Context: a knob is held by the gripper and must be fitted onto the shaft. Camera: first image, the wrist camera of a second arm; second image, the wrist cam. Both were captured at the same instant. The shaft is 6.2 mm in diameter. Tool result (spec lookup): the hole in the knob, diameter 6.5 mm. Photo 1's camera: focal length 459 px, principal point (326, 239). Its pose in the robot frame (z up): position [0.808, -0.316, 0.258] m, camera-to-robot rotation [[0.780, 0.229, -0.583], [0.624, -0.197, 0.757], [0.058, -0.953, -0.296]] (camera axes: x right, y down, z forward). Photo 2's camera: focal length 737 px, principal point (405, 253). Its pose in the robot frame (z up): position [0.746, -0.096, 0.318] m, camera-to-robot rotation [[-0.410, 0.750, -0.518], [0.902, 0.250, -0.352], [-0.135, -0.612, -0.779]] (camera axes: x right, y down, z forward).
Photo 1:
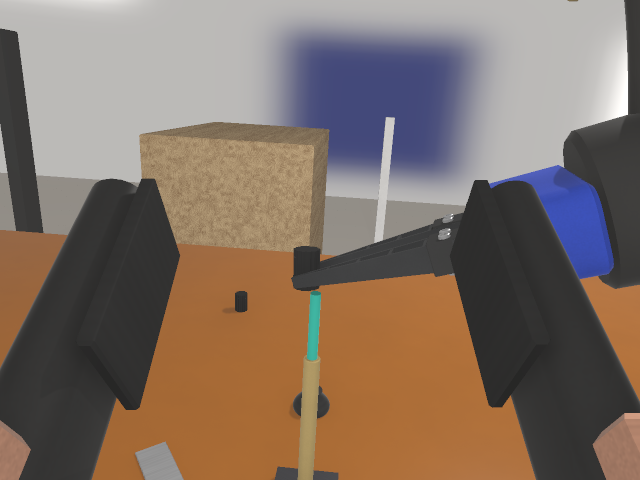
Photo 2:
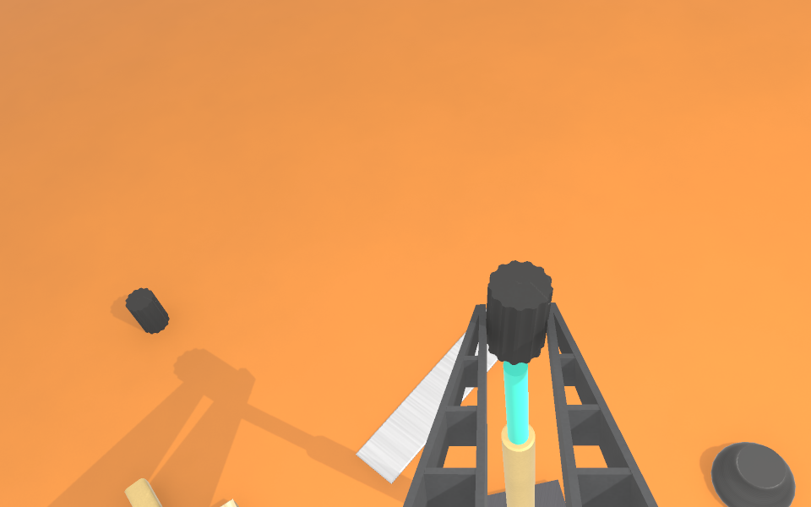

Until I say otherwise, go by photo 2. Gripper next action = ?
Swing the knob's upper end 5 degrees left and 4 degrees toward the camera, pivoting on its lower end. Shift the knob 0.006 m toward the camera. Then push it straight on.
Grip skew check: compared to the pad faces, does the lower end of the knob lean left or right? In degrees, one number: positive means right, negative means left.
-4
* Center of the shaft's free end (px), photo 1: (315, 293)
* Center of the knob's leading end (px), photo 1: (306, 287)
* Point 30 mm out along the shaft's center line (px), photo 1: (318, 242)
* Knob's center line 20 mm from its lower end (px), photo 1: (306, 252)
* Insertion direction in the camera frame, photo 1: [-0.06, 0.95, 0.30]
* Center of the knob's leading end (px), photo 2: (514, 339)
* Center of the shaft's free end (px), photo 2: (515, 365)
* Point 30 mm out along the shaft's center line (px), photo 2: (512, 298)
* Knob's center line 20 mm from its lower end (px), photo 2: (519, 290)
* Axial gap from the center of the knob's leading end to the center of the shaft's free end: 0.003 m
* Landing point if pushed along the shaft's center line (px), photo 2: (514, 345)
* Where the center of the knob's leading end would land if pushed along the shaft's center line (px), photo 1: (306, 291)
